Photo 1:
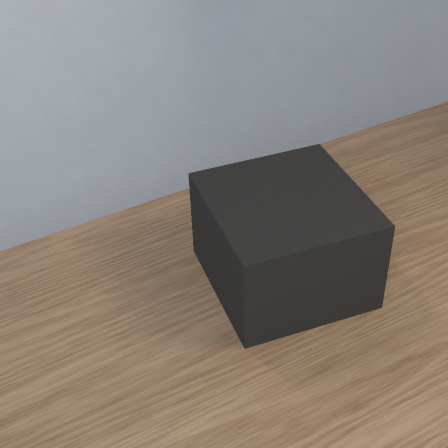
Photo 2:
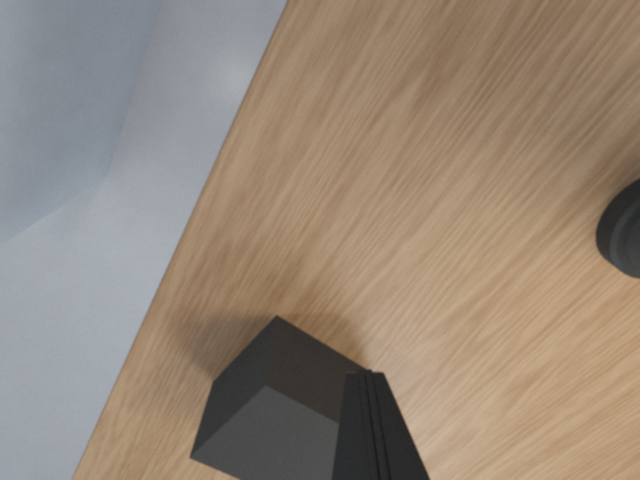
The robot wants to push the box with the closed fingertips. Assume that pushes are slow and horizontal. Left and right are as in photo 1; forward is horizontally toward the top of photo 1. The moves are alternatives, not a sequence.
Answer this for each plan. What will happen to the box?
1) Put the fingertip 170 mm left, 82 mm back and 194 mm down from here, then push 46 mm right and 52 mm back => It slides, and turns clockwise by about 30° (seen from above).
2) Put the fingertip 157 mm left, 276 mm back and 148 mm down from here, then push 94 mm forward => It slides, and turns clockwise by about 10° (seen from above).
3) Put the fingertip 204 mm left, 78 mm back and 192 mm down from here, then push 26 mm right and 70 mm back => It slides, and turns counterclockwise by about 10° (seen from above).
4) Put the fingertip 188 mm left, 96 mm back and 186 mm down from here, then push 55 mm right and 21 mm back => It slides, and turns clockwise by about 25° (seen from above).
